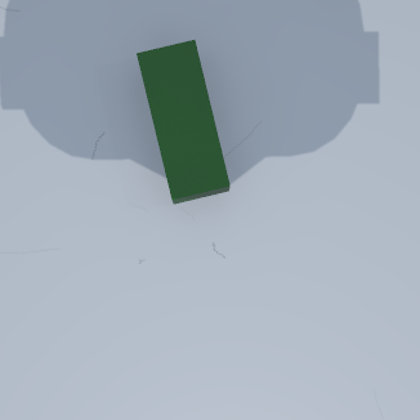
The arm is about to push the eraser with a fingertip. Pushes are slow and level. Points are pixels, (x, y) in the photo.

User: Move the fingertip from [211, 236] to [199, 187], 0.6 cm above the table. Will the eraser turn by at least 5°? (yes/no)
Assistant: no
